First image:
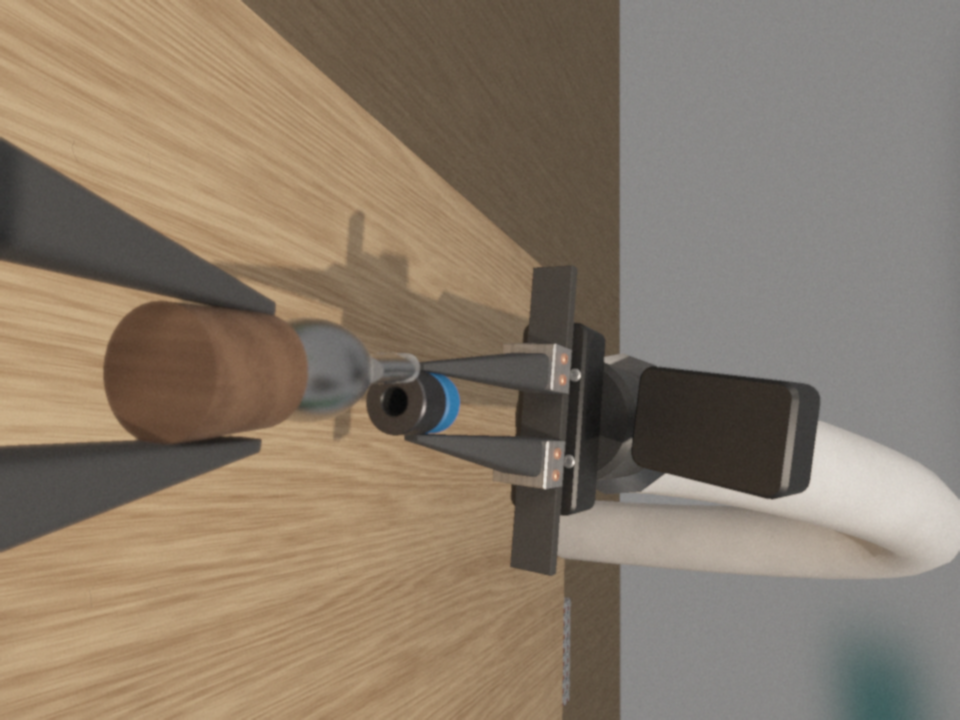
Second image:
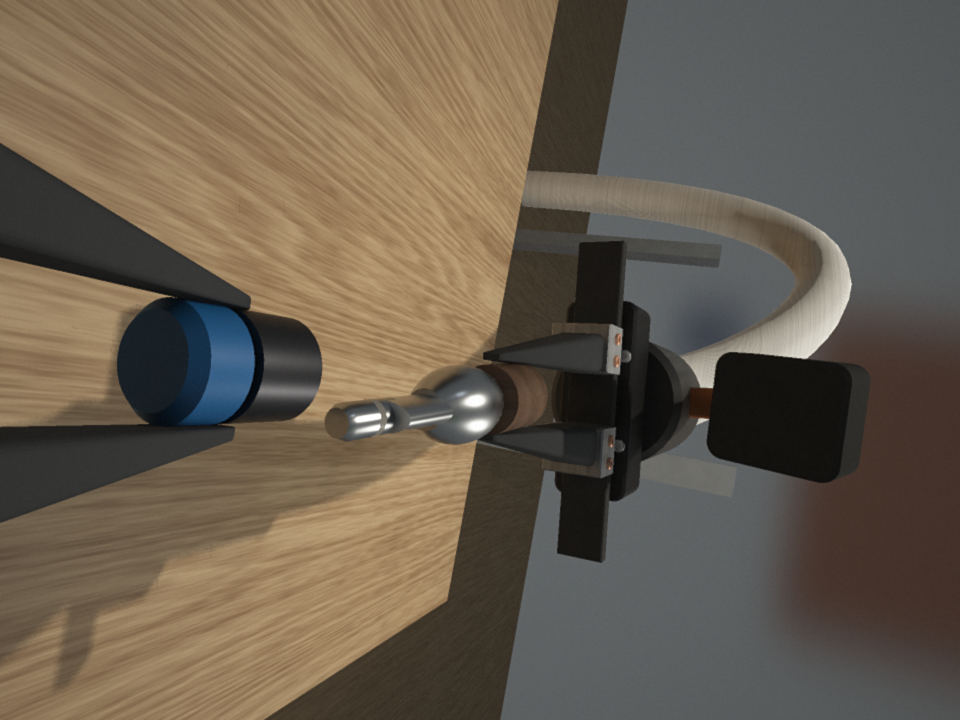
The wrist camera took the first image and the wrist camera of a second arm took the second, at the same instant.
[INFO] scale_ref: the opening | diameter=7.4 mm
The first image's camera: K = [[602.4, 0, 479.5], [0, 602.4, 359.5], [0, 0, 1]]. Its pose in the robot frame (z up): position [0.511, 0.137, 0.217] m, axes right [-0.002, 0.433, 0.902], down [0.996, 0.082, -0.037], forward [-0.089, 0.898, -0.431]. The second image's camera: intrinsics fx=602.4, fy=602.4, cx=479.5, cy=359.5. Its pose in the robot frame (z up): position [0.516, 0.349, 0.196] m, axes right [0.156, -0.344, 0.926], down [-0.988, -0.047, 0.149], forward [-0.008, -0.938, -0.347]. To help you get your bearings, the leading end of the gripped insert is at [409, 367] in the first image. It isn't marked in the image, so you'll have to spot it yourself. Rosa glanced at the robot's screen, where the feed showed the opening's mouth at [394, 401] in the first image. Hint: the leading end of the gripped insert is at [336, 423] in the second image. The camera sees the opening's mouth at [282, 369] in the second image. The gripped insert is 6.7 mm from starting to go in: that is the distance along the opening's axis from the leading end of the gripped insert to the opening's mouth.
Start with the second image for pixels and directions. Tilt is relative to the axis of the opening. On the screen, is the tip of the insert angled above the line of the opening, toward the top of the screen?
No
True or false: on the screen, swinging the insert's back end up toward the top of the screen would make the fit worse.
True
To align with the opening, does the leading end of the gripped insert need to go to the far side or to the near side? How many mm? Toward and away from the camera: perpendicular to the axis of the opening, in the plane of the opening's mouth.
Far side, 6 mm
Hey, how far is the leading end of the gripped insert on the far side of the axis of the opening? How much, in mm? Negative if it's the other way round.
-6
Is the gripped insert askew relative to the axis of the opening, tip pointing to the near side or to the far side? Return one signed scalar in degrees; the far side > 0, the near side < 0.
4
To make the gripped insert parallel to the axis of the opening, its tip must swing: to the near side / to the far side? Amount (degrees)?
Near side, 4 degrees
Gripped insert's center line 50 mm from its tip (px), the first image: [279, 370]
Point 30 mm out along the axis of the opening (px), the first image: [323, 398]
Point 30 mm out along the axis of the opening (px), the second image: [382, 375]
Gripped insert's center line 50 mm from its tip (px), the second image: [476, 401]
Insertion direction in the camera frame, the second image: [-0.41, -0.06, -0.91]
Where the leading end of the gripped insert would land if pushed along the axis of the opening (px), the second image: [310, 424]
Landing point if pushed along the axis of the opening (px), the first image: [421, 369]
